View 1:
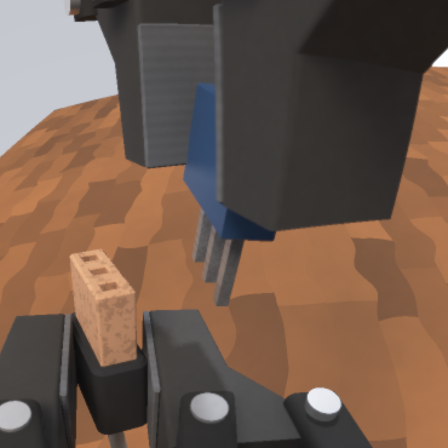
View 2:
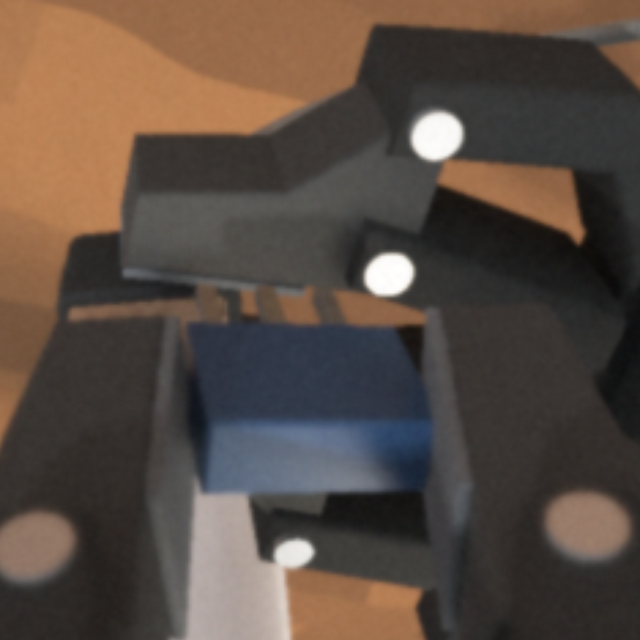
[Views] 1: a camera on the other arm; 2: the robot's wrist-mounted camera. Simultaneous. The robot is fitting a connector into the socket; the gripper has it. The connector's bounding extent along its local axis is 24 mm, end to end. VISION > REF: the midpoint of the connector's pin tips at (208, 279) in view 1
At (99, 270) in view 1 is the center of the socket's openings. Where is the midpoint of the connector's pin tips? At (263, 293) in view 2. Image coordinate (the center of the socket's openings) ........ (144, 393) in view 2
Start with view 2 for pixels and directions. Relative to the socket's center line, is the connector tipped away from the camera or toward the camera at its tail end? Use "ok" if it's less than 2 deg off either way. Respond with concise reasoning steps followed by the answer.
Tip at (263, 293)
20 mm back along its center line: (311, 428)
If it were straight, that would be at (274, 448)
The difference has a component of 17.6 px toward the camera
At about 10.77 px/mm, that's 17.6 / 10.77 = 1.6 mm
Its tail end leans asin(1.6 / 20) = 5° that way, so its tip points away from the camera
=> Toward
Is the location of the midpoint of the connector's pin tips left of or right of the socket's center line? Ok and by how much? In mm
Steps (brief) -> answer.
Tip at (263, 293), socket at (144, 393)
Gap along the axis ≈ 1.8 mm
Pushed straight in, it lands at (263, 281)
Its miss has a component of 117.1 px right
Scale that way ≈ 11.11 px/mm
Offset = 117.1 / 11.11 = 10.5 mm
=> Right, 10.5 mm
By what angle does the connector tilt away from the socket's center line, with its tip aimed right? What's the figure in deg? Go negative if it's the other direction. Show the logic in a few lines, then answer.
Tip at (263, 293)
20 mm back along its center line: (311, 428)
If it were straight, that would be at (274, 448)
The difference has a component of 36.5 px right
At about 14.06 px/mm, that's 36.5 / 14.06 = 2.6 mm
Its tail end leans asin(2.6 / 20) = 7° that way, so its tip points left
=> -7
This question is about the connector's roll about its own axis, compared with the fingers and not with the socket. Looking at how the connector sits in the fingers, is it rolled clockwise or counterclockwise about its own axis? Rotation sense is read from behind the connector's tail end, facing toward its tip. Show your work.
Across its tip, its midline runs from (196, 291) to (329, 294)
Square in the fingers, that would run from (195, 302) to (330, 284)
So it's rolled about 10° clockwise
=> Clockwise
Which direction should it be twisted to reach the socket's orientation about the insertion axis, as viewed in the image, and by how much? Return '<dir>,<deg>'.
counterclockwise,10
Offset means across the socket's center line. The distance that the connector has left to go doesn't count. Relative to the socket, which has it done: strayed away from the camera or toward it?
toward
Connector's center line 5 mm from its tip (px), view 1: (216, 246)
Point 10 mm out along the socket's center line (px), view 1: (95, 203)
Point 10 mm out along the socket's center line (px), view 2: (139, 465)
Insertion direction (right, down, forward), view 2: [-0.11, -0.70, 0.71]
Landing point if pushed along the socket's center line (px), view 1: (208, 291)
